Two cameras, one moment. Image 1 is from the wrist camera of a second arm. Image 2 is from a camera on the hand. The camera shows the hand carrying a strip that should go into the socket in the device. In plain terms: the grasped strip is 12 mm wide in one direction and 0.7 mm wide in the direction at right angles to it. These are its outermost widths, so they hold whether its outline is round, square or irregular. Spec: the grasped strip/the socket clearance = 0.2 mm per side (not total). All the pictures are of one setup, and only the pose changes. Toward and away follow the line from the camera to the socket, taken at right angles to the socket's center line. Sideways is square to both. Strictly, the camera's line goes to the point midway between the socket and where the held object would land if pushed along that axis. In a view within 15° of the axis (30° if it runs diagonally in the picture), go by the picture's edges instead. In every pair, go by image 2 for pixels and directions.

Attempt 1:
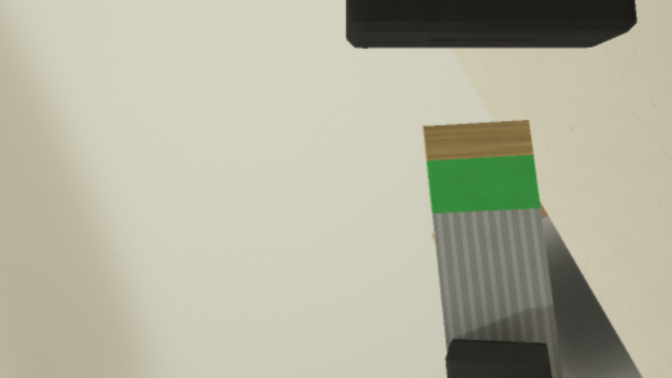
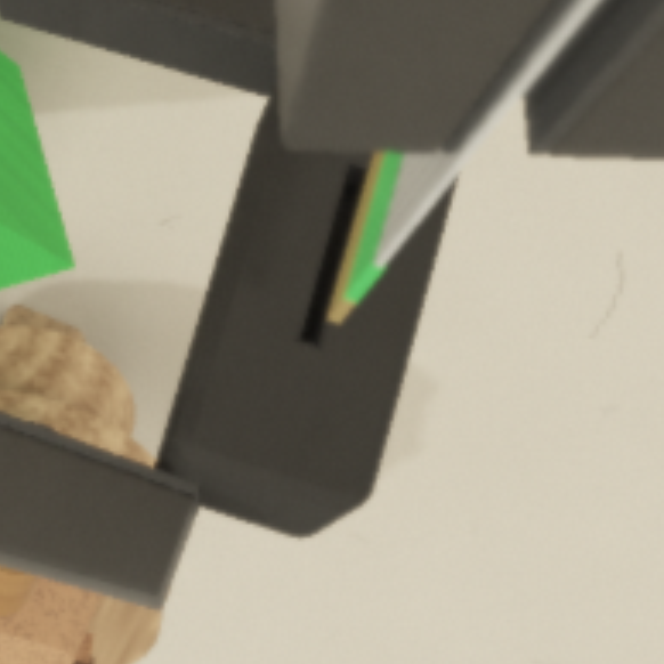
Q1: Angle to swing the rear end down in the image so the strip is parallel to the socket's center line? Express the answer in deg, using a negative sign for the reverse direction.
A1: 4
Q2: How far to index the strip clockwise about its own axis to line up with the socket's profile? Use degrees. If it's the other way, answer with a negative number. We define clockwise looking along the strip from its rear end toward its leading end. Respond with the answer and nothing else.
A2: -1
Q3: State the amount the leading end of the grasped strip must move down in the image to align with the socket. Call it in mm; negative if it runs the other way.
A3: -1.4
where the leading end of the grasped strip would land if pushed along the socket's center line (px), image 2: (326, 273)

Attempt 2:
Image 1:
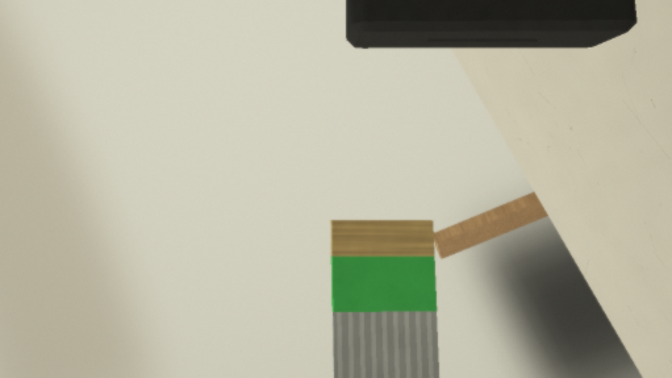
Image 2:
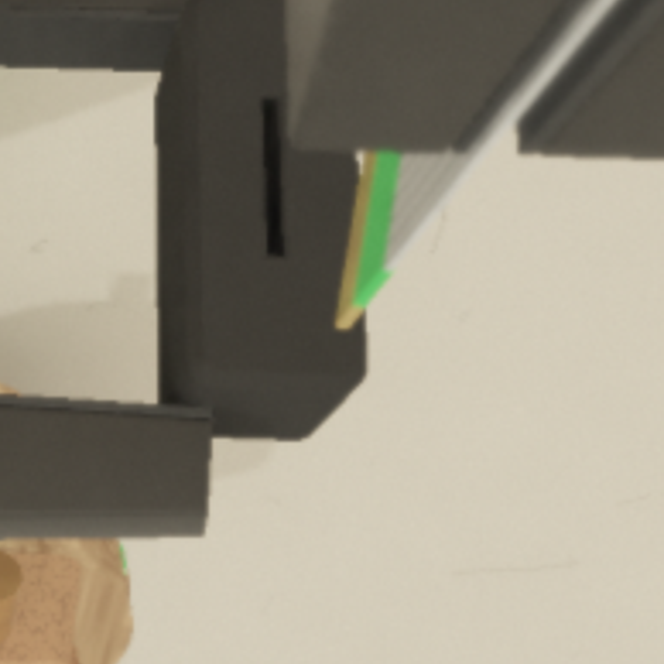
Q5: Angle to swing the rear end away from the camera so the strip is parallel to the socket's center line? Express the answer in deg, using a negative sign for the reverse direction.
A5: 0
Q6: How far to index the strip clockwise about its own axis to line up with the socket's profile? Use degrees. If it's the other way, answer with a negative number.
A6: -11
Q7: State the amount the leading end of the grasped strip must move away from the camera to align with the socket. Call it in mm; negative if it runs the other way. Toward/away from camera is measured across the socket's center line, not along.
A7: 10.7
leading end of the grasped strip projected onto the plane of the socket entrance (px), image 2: (282, 337)

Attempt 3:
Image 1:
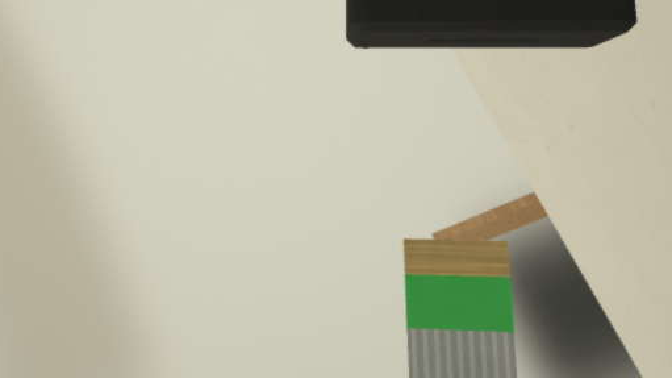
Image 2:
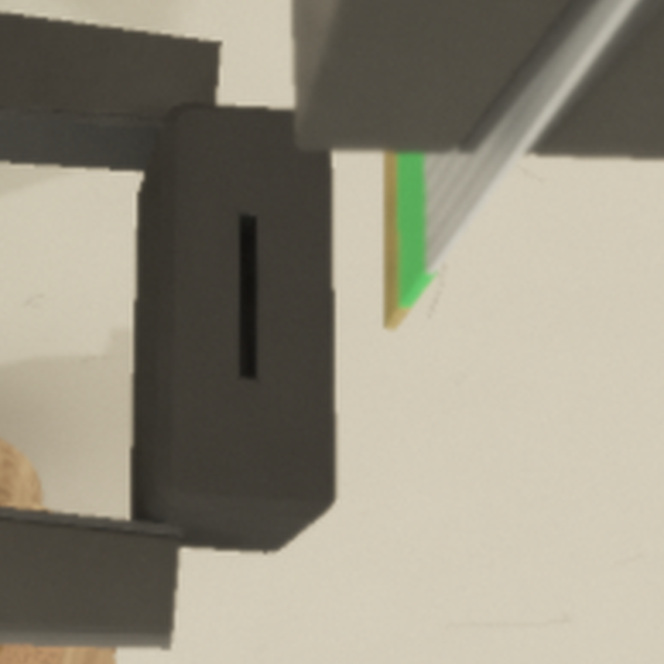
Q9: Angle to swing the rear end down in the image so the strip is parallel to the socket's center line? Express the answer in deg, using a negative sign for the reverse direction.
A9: 0
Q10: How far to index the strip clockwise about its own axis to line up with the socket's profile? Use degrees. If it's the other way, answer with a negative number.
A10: -1
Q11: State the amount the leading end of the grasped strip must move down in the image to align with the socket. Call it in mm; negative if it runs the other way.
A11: -3.9
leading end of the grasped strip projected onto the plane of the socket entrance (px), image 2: (301, 344)

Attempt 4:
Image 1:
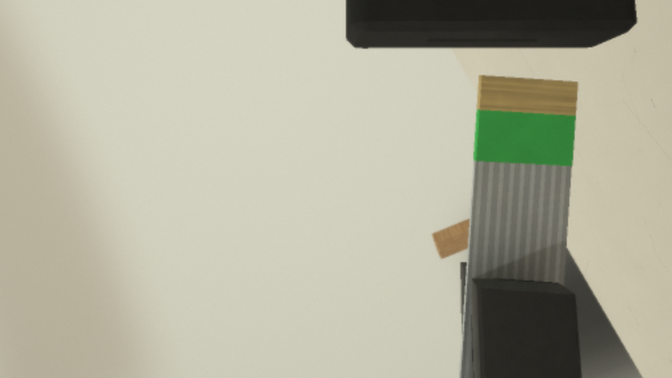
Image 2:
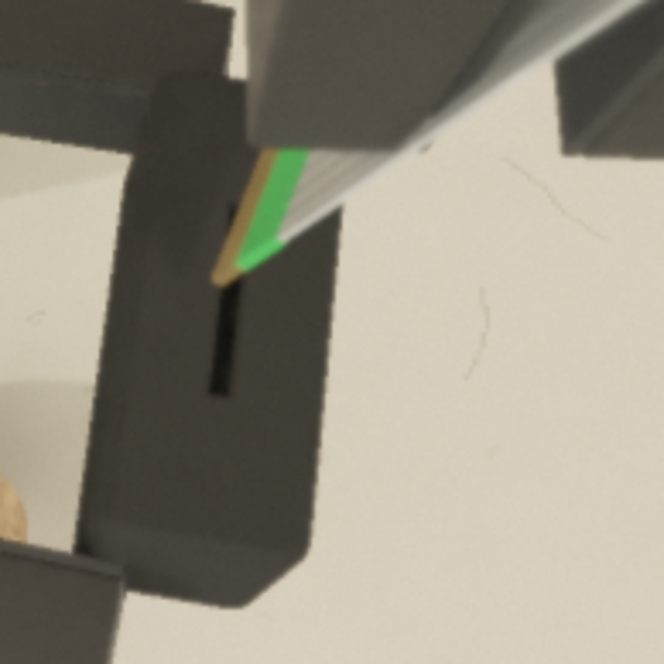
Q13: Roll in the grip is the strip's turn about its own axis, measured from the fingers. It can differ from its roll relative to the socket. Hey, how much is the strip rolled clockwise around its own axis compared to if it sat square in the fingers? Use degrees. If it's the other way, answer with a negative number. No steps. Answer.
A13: 21
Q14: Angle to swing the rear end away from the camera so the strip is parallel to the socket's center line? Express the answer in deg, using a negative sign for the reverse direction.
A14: 1
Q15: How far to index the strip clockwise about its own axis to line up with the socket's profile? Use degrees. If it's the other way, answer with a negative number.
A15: -13
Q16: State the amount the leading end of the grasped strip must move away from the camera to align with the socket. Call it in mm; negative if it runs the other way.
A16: -4.6
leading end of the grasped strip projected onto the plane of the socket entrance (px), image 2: (237, 223)
